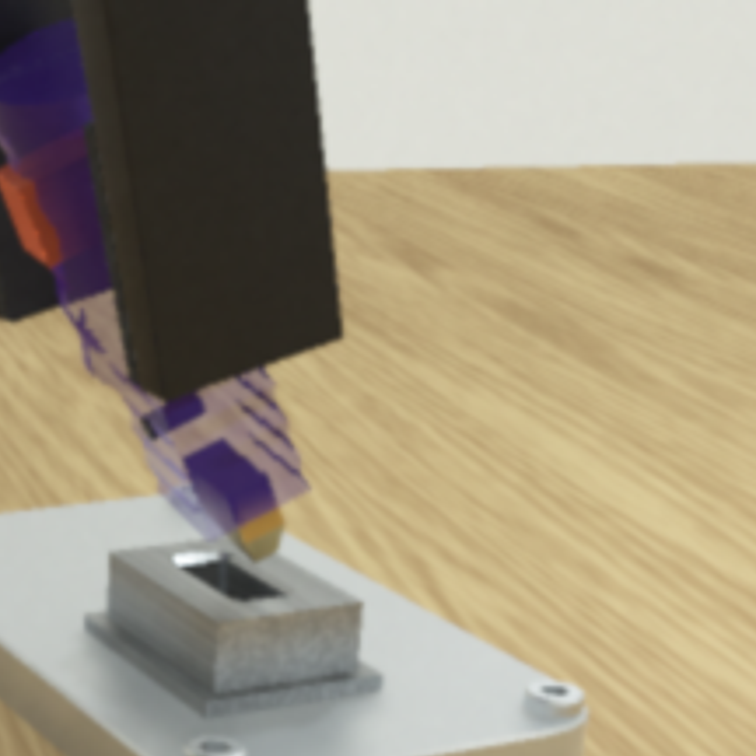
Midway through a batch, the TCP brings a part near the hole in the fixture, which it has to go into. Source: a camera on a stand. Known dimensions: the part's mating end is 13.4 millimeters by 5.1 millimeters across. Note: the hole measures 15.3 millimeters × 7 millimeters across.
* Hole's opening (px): (232, 575)
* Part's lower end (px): (253, 544)
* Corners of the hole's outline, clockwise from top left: (172, 559), (226, 552), (294, 592), (238, 600)
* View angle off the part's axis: 62°
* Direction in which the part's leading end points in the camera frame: [0.37, 0.76, 0.53]
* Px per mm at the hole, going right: 9.1
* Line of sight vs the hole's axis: 72°
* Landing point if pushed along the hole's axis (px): (250, 585)
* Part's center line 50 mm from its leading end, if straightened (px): (282, 60)
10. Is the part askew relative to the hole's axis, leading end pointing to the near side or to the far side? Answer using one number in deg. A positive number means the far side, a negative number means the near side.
13
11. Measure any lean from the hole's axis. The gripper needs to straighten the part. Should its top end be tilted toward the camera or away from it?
away
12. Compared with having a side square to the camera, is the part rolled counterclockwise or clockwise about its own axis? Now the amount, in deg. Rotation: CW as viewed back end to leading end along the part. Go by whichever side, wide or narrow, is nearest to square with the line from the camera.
Counterclockwise, 13°
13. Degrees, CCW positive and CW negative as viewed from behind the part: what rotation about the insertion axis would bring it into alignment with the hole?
8°
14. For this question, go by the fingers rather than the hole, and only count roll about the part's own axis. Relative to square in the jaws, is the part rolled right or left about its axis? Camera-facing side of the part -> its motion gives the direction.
Left
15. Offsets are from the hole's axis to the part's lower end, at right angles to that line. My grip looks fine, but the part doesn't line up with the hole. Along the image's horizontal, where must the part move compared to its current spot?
To the left of it.
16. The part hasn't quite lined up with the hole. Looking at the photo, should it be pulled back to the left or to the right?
It should be pulled back to the left.
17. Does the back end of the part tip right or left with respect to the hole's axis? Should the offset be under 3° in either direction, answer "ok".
Left
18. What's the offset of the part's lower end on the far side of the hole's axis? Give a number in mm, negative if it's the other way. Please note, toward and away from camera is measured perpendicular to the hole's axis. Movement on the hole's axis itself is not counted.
-3
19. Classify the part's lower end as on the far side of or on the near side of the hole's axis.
Near side
